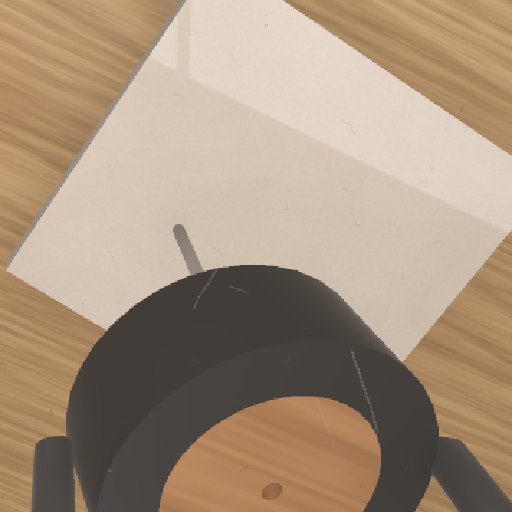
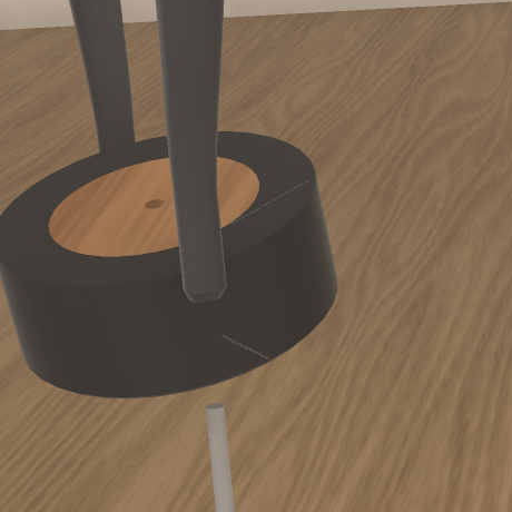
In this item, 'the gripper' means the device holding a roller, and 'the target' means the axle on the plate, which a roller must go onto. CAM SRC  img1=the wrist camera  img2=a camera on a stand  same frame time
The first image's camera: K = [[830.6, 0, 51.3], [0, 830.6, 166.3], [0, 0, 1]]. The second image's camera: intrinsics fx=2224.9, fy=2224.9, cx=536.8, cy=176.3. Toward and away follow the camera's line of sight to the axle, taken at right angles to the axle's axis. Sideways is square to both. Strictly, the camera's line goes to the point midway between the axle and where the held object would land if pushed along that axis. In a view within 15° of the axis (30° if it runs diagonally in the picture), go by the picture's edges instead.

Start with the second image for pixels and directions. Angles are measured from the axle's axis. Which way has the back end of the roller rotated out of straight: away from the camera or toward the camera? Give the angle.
Toward the camera, 14°
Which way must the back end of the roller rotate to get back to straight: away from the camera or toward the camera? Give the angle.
Away from the camera, 14°
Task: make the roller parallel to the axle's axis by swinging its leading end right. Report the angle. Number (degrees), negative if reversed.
-7
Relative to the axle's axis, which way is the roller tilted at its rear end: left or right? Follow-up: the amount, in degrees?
left, 7°
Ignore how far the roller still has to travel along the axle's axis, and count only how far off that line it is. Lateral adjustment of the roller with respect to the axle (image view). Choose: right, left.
Right
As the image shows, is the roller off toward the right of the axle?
No
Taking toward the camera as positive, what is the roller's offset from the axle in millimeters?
-3.5 mm
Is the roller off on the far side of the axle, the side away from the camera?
Yes
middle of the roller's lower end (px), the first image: [218, 399]
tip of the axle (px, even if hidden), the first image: [225, 339]
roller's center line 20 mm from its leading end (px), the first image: [267, 483]
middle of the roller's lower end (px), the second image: [181, 313]
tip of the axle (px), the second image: [214, 406]
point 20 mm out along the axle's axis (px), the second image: [203, 294]
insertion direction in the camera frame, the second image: [0.06, 0.98, 0.21]
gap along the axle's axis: 16.2 mm
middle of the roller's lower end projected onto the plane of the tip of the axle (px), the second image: [190, 403]
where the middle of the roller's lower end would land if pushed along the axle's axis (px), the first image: [203, 355]
